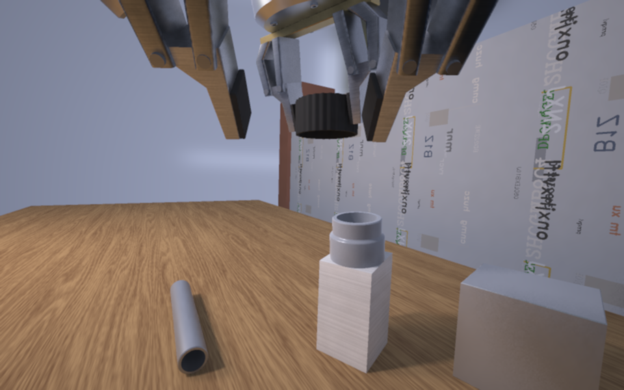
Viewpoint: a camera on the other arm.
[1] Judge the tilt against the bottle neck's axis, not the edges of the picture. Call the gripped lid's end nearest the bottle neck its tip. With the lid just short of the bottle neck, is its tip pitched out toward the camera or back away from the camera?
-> Out toward the camera

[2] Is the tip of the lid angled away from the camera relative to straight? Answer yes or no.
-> no

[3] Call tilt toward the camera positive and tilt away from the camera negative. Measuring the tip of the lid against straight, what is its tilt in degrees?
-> +6.4°

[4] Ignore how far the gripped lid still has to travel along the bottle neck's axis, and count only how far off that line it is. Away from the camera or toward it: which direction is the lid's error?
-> Toward the camera.

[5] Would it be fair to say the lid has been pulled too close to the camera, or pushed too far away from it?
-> pulled

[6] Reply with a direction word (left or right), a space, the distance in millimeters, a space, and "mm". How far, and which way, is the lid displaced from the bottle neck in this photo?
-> left 23.9 mm

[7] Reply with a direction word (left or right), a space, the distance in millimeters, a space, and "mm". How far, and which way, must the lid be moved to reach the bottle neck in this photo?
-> right 23.9 mm

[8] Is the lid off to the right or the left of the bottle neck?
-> It's off to the left.
